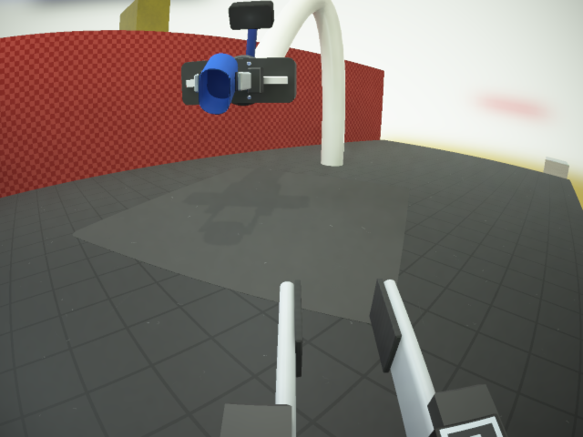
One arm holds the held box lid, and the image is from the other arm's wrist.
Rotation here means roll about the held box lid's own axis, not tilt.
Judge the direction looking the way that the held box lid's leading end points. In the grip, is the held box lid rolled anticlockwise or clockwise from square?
anticlockwise

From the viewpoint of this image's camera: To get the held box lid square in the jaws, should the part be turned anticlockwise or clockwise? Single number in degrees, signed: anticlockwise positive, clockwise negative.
12

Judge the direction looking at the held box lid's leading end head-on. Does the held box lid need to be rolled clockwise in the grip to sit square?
no

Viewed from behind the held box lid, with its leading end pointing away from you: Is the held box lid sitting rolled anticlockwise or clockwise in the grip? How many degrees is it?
12° anticlockwise
